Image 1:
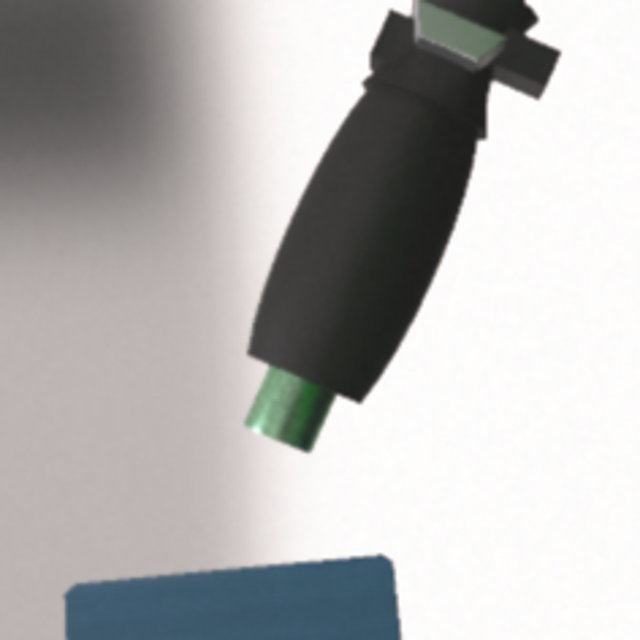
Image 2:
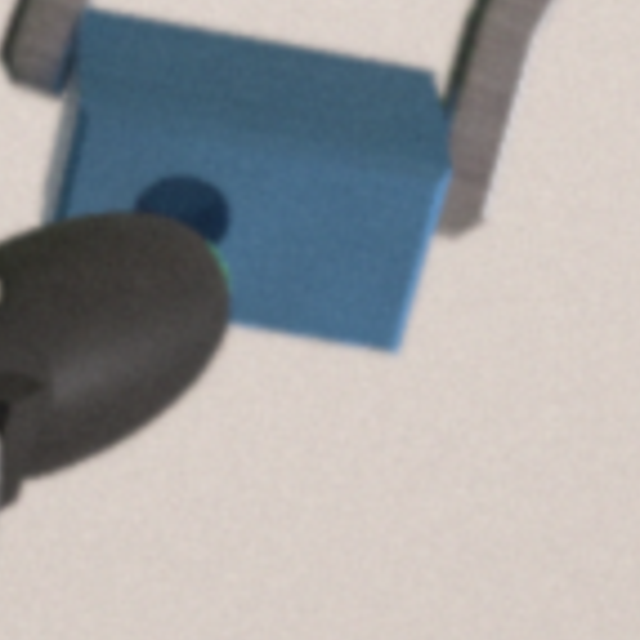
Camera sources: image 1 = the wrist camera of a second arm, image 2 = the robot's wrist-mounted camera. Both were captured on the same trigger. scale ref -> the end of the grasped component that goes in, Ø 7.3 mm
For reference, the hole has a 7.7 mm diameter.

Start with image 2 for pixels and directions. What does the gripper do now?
Tilt the grasped component's rear end 24.3 degrees to the right and 23.2 degrees further from the camera, pivoting on its tip. Shift the grasped component 3 mm further from the camera. Then guide it straight in.
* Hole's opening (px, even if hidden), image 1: [286, 577]
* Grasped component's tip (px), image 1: [276, 440]
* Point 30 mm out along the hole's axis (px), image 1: [261, 282]
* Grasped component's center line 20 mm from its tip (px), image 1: [361, 251]
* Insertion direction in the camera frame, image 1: [0.11, 0.92, -0.36]
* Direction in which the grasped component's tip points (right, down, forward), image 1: [-0.40, 0.91, -0.12]
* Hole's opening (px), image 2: [181, 217]
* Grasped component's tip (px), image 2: [188, 282]
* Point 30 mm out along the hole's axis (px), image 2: [184, 463]
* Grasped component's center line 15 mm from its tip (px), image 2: [98, 324]
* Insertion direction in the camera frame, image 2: [-0.01, -0.36, 0.93]
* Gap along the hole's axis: 13 mm
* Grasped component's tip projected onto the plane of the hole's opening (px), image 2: [186, 188]
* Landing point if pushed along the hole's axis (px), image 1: [288, 571]
